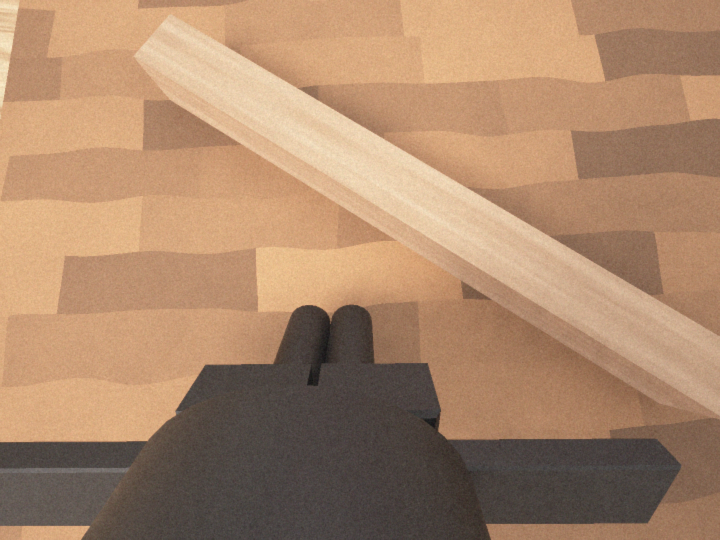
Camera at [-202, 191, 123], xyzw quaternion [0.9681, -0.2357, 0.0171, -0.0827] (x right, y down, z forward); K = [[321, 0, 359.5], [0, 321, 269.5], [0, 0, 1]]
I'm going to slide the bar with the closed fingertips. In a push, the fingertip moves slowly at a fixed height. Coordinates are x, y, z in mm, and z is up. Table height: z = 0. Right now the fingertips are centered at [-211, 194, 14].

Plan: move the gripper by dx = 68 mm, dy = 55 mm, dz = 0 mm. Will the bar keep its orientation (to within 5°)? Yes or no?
No

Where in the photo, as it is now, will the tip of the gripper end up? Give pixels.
[429, 110]

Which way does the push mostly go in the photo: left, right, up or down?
up

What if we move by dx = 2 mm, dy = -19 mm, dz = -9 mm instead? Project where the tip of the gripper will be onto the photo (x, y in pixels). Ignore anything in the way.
[363, 375]
